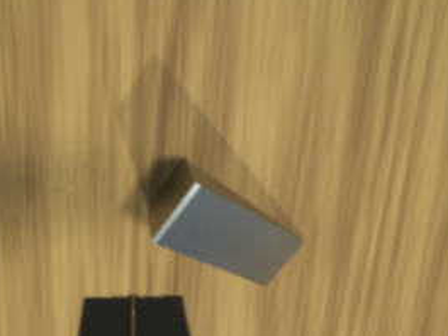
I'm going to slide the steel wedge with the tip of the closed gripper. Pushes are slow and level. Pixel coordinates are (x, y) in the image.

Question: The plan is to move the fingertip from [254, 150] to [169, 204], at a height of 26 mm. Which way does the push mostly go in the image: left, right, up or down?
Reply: left

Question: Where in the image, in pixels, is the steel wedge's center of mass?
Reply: [213, 222]

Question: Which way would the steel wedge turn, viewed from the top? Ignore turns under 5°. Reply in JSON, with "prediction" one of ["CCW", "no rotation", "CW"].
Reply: {"prediction": "CCW"}
